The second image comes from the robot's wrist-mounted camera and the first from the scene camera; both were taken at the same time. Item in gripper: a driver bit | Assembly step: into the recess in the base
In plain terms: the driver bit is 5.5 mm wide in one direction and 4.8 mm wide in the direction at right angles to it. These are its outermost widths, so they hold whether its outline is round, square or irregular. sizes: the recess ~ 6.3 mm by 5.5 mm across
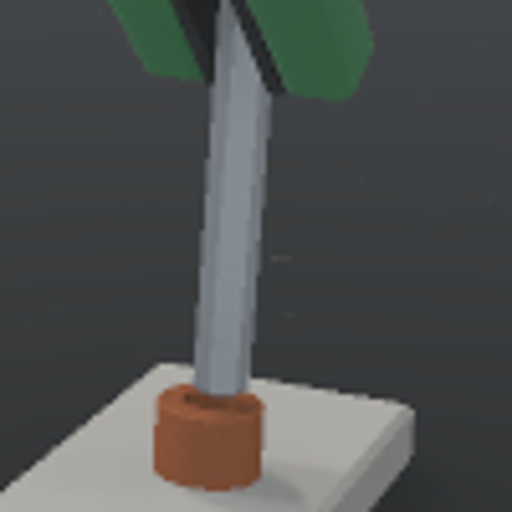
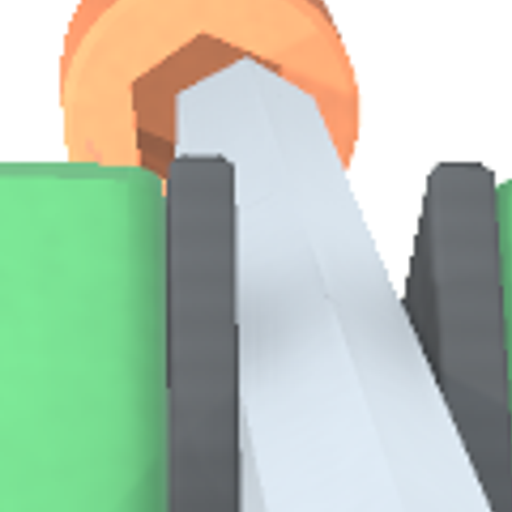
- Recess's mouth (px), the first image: [210, 399]
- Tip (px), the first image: [220, 390]
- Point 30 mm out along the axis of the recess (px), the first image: [227, 107]
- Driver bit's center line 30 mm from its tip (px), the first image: [242, 93]
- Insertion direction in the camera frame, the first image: [0.00, 0.97, 0.23]
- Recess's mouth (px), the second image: [211, 117]
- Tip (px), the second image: [243, 131]
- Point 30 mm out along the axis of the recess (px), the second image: [267, 367]
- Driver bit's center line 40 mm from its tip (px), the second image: [336, 440]
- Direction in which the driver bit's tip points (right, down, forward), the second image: [0.04, -0.19, 0.98]
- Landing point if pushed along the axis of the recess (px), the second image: [241, 123]
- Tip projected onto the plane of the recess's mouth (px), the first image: [219, 402]
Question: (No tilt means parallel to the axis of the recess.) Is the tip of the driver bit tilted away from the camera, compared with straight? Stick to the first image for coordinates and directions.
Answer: No
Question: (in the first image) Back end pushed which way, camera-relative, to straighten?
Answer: Toward the camera.
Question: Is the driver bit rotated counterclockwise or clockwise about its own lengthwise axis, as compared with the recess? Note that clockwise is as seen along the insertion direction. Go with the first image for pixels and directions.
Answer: Clockwise
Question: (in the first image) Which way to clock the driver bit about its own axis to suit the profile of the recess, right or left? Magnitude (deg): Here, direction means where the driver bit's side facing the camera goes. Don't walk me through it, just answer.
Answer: Right, 8 deg
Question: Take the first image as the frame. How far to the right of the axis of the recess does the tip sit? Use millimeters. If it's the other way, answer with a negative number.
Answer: 1
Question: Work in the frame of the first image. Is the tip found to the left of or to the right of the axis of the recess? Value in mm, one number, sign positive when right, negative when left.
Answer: 1
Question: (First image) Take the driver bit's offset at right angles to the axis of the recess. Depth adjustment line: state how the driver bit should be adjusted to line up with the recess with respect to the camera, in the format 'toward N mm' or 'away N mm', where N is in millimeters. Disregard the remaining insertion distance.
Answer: away 1 mm
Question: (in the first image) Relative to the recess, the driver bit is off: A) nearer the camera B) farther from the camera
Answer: A
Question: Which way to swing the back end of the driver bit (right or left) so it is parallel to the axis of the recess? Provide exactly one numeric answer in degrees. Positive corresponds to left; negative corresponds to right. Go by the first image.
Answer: 1
